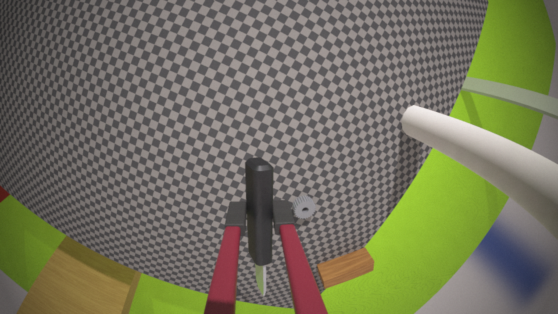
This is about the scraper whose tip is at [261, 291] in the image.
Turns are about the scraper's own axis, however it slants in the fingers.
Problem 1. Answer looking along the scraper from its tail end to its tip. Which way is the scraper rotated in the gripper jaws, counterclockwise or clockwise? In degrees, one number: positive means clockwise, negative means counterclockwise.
-21

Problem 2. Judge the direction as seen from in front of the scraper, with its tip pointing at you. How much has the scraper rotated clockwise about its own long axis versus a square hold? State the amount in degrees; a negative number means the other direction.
21
